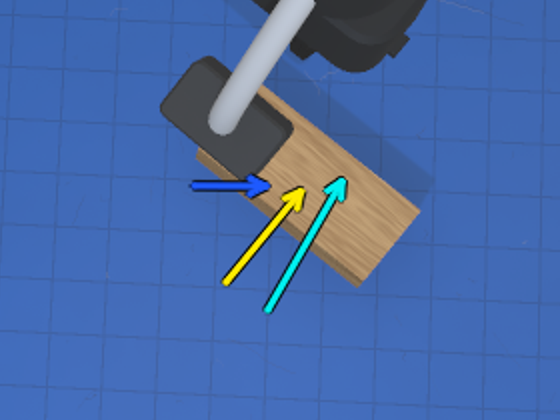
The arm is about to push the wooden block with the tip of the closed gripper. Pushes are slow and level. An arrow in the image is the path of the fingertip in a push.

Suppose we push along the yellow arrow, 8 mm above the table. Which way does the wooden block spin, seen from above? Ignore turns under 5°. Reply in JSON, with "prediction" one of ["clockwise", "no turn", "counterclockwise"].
{"prediction": "no turn"}
